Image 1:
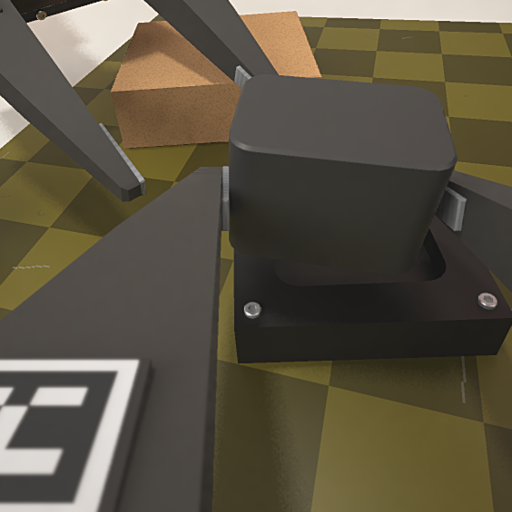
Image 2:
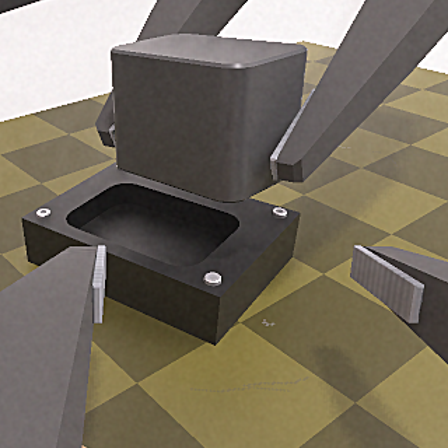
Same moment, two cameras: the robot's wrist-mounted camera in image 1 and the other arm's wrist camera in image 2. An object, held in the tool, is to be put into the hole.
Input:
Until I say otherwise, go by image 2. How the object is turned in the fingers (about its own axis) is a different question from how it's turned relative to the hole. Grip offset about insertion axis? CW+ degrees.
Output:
+10°

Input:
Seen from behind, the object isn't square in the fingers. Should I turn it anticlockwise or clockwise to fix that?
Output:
anticlockwise

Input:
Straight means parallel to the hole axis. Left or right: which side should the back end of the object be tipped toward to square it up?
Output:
Right

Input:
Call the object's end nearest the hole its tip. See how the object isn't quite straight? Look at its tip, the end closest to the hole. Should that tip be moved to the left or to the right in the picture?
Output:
Left

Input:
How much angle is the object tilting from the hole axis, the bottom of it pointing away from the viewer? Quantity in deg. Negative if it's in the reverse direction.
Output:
-5

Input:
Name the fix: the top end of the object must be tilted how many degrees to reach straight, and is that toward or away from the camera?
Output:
5 degrees toward the camera

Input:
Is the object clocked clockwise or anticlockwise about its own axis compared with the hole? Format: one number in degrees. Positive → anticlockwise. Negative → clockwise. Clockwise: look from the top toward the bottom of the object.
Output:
-10

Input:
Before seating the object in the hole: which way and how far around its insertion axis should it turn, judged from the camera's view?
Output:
counterclockwise 10°
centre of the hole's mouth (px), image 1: [351, 239]
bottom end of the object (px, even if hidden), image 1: [320, 220]
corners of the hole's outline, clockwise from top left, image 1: [268, 206], [415, 199], [454, 280], [275, 287]
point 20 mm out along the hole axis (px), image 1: [357, 193]
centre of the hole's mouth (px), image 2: [151, 219]
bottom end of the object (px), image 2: [201, 169]
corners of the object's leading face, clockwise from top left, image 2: [111, 166], [178, 142], [298, 172], [232, 206]
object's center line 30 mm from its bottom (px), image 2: [204, 72]
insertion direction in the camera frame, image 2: [0.03, 0.81, 0.59]
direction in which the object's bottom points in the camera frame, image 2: [0.05, 0.86, 0.51]
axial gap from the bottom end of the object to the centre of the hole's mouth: 18.3 mm
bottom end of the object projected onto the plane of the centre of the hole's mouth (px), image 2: [198, 219]
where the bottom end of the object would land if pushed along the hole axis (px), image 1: [317, 262]
